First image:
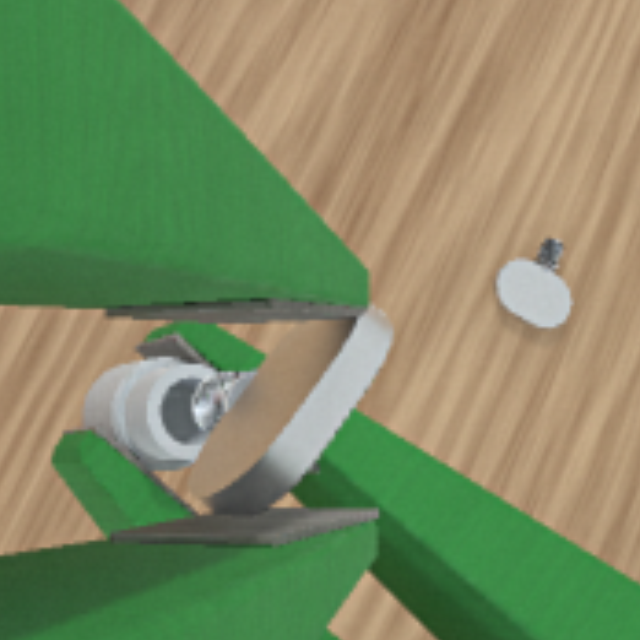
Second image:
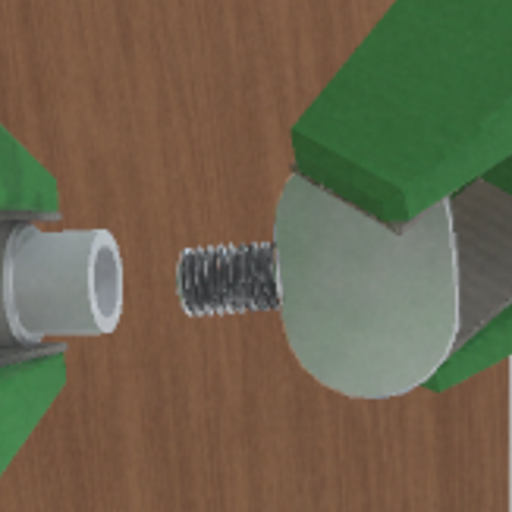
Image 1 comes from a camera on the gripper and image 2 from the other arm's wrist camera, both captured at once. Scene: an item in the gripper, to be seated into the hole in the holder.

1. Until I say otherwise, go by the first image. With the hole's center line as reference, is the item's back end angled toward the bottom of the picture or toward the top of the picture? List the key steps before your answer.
Leading end at (221, 405)
30 mm back along its center line: (325, 406)
If it were straight, that would be at (331, 393)
The difference has a component of 12.0 px toward the bottom of the picture
At about 9.93 px/mm, that's 12.0 / 9.93 = 1.2 mm
Its back end leans asin(1.2 / 30) = 2° that way, so its leading end points toward the top of the picture
Final answer: Down
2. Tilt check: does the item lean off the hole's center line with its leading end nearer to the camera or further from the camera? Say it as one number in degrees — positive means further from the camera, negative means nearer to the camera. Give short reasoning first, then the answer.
If it were straight, the item would be seen about 22° from end-on
It's seen about 20° from end-on
Its back end leans 22 - 20 = 2° nearer to the camera, so its leading end points further from the camera
Final answer: +2
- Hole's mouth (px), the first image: (192, 411)
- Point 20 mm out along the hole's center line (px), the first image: (254, 405)
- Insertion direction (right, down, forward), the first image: [-0.34, 0.05, 0.94]
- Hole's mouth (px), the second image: (106, 281)
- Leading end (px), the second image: (185, 282)
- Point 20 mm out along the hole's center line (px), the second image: (275, 275)
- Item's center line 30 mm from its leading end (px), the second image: (449, 261)
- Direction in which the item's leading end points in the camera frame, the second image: [-0.88, 0.08, 0.46]
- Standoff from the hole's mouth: 9.5 mm
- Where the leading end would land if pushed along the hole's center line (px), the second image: (107, 285)
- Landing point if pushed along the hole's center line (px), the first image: (193, 408)
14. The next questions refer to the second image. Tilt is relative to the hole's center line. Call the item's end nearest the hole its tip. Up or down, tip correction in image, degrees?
Up 3°
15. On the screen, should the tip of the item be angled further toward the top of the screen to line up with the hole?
Yes
